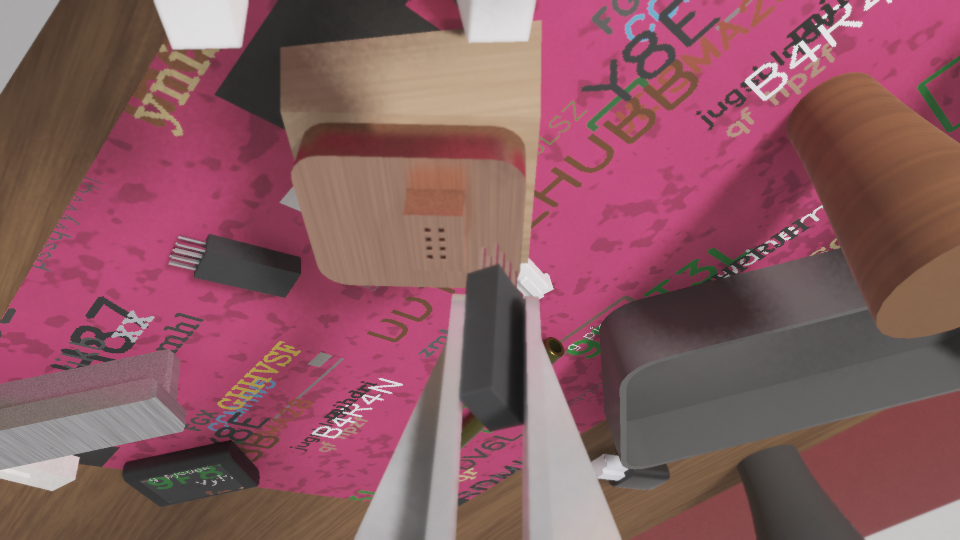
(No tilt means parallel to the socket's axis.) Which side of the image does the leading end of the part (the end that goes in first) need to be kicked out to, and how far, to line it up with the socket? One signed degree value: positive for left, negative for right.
2°
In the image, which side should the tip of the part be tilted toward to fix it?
Left
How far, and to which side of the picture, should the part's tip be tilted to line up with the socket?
2° to the left
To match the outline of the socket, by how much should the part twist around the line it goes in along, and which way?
Clockwise, 28°.
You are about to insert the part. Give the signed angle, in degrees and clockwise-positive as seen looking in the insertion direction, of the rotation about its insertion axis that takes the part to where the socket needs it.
+28°
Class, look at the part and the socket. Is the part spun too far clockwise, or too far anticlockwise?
anticlockwise
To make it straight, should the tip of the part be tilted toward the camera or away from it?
The tip should be tilted 4° toward the camera.
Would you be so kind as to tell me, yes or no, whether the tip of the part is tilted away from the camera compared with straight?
Yes
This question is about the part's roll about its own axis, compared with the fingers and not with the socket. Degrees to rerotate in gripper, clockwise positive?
+28°
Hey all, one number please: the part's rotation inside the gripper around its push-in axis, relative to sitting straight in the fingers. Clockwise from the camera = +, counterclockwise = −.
-28°
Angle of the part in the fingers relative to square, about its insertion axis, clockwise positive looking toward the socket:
-28°
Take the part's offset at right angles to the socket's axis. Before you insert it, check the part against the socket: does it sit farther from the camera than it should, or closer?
Closer
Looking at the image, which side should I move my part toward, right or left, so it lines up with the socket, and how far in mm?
Left, 12 mm
